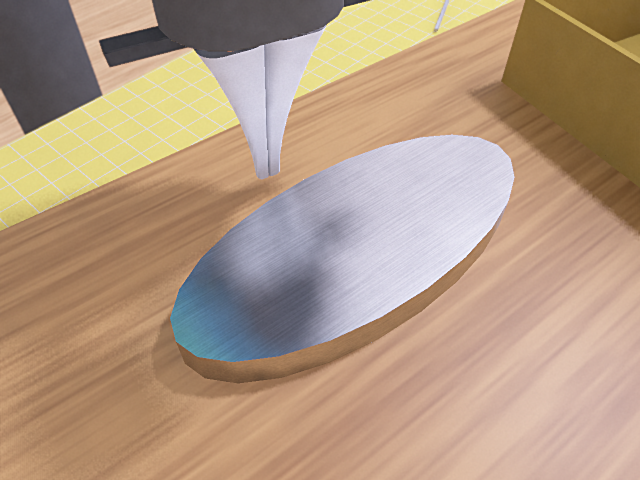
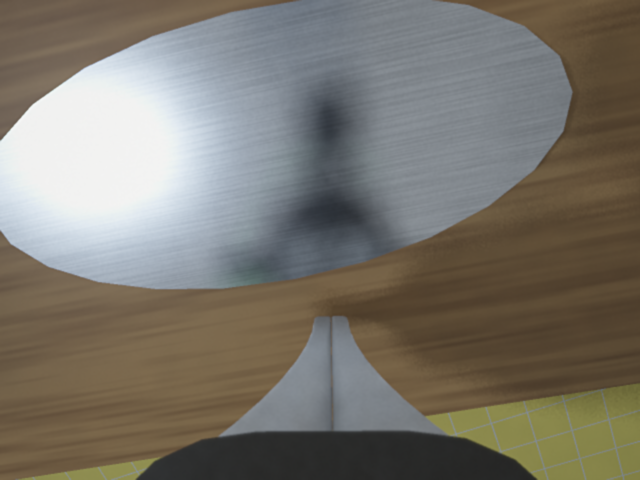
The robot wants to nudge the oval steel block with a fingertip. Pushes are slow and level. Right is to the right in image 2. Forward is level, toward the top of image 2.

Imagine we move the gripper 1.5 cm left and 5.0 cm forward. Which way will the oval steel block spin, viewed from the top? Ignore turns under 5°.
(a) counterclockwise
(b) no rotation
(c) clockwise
b

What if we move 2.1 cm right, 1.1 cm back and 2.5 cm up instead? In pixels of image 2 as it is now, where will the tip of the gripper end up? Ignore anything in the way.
(400, 390)
